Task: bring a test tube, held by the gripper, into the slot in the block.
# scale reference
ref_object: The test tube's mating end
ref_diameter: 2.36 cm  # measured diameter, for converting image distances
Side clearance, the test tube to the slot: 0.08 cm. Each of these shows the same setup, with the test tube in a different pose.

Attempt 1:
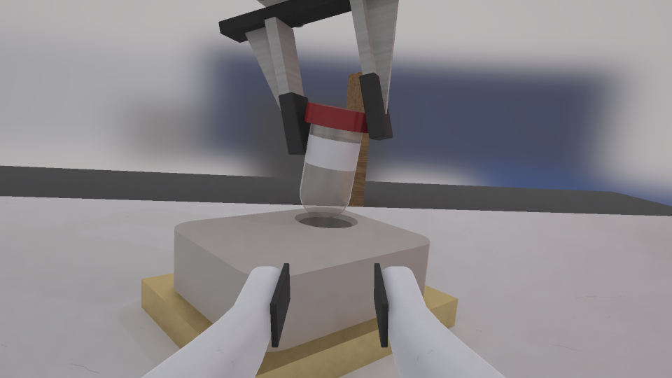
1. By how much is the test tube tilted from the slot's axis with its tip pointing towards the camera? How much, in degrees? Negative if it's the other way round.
-1

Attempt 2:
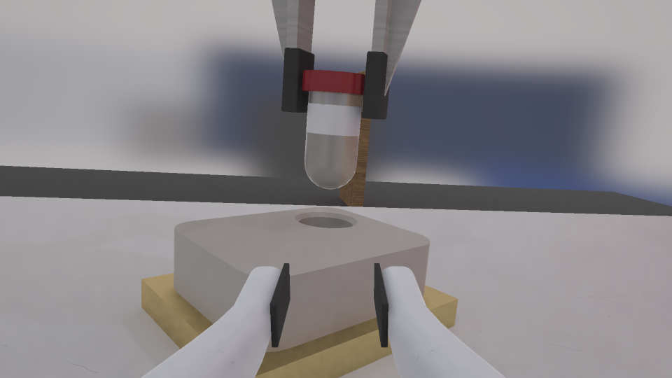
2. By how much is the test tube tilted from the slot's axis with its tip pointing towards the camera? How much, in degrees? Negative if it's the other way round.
0

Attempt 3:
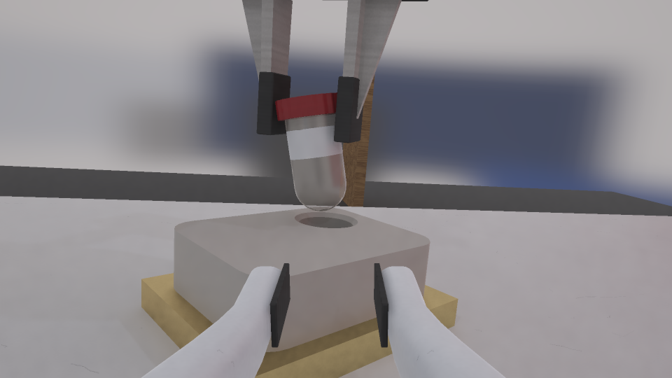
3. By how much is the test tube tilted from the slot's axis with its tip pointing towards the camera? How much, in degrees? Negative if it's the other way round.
+3

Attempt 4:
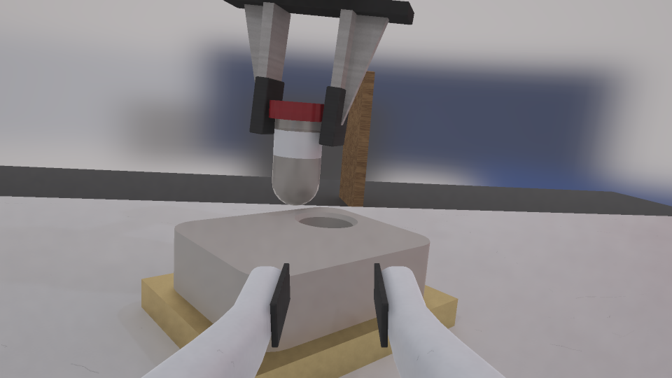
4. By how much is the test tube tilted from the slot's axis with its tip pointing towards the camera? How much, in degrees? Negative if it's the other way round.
0

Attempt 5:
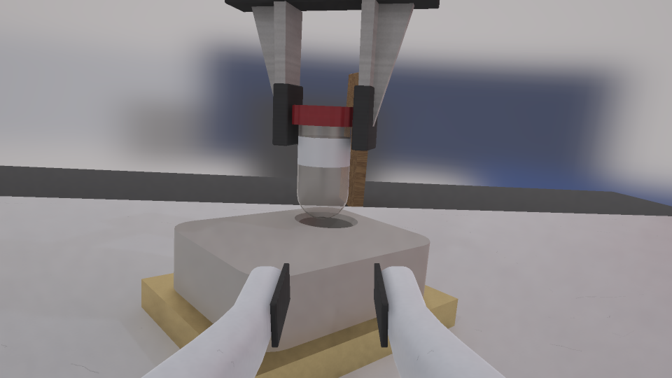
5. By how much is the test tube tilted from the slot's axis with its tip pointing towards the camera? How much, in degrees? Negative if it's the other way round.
+1

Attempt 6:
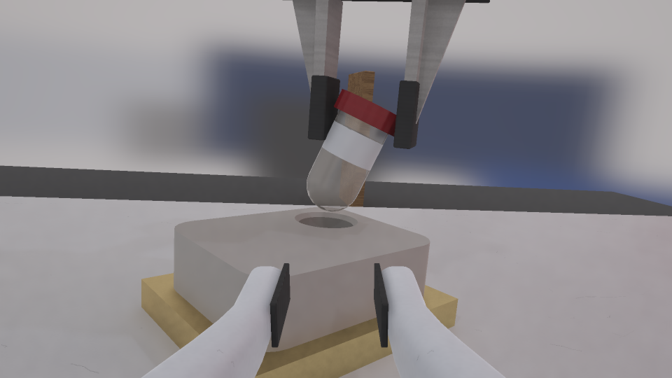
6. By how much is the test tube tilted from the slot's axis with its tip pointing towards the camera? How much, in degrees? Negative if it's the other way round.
0

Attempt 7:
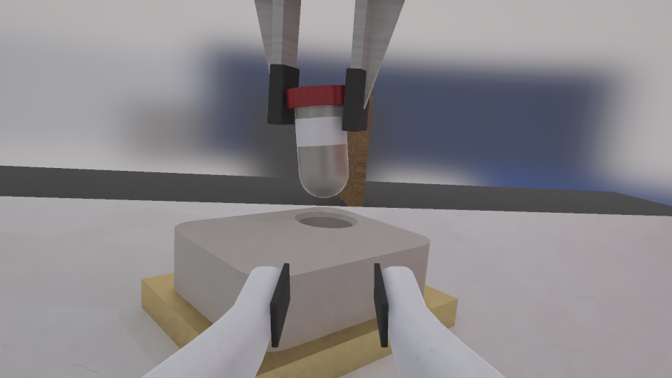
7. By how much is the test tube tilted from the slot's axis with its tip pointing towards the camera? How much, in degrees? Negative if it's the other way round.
+3
